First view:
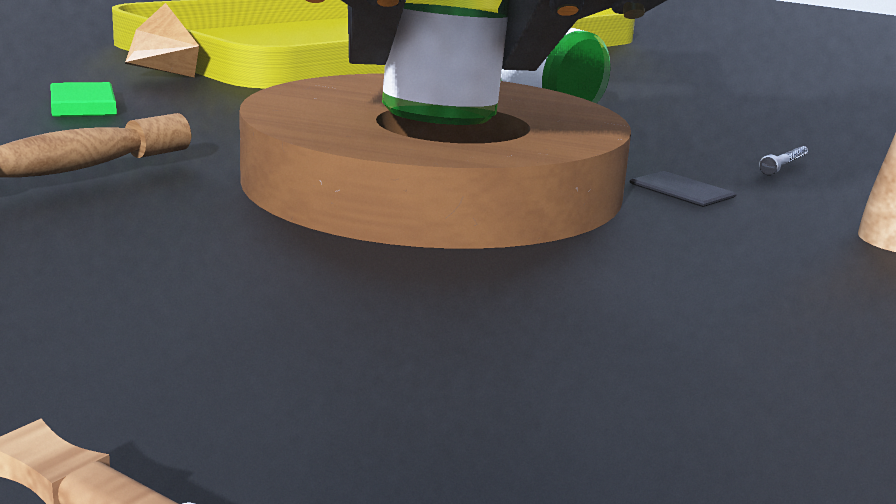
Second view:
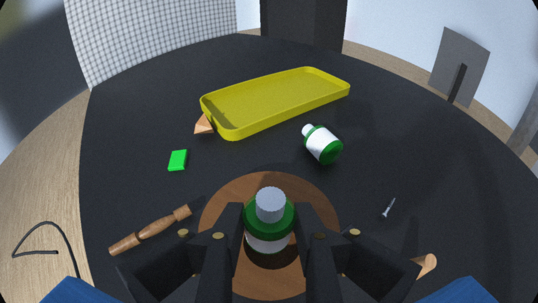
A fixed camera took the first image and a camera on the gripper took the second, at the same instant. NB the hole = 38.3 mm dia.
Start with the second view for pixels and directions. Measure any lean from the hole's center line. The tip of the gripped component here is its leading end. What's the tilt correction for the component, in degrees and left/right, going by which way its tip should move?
3° right
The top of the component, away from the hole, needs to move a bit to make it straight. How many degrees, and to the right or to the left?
3° to the left
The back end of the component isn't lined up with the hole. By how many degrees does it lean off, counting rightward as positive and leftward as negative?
+3°
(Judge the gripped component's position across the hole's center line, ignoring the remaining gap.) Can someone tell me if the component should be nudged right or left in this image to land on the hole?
It should be nudged right.
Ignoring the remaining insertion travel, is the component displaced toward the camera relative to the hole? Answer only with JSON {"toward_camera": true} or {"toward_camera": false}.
{"toward_camera": false}
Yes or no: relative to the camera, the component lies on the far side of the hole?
Yes
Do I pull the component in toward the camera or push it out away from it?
Pull it in toward the camera, 4 mm.
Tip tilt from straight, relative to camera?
3° toward the camera.
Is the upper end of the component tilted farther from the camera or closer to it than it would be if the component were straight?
farther
